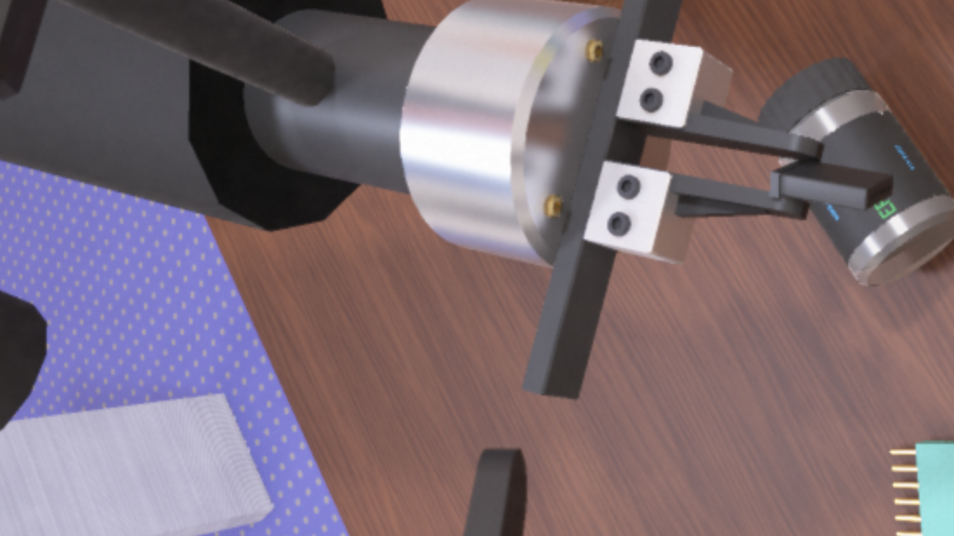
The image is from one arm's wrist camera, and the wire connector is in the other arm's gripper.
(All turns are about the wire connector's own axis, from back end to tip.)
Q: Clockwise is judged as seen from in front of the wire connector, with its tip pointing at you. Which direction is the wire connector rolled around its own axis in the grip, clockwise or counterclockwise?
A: Counterclockwise
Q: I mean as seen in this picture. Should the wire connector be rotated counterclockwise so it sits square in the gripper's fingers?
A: No
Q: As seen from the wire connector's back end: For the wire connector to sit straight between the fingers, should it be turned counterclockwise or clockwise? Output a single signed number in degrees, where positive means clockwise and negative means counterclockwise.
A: -26.2
